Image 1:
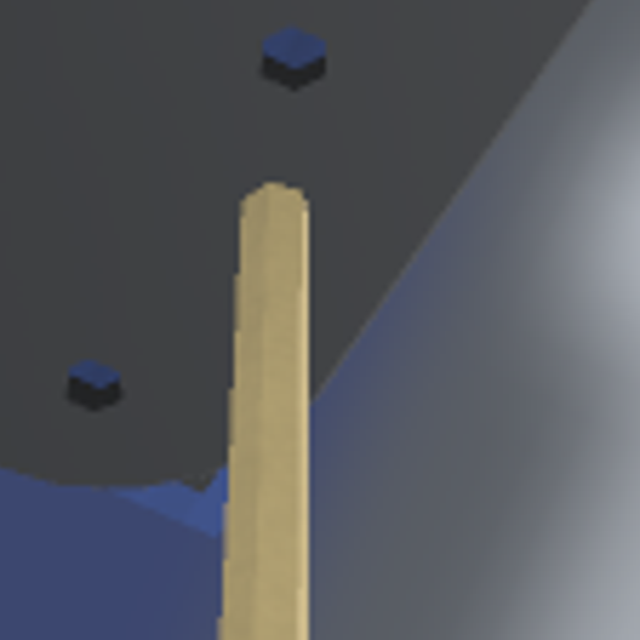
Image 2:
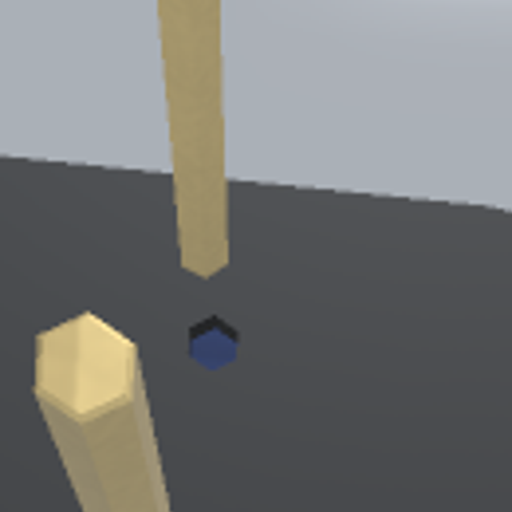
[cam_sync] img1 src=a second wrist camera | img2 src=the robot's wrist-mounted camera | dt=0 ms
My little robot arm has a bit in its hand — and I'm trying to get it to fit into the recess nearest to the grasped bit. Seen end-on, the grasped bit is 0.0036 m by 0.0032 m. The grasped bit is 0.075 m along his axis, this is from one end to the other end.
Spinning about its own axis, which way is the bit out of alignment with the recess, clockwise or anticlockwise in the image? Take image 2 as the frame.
It's out anticlockwise.
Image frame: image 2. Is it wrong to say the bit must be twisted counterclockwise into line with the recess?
Yes
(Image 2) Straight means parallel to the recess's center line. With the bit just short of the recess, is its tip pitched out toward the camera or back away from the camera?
Out toward the camera
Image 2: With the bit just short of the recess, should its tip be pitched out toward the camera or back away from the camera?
Back away from the camera
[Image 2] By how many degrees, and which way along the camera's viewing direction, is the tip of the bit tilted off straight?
3° toward the camera
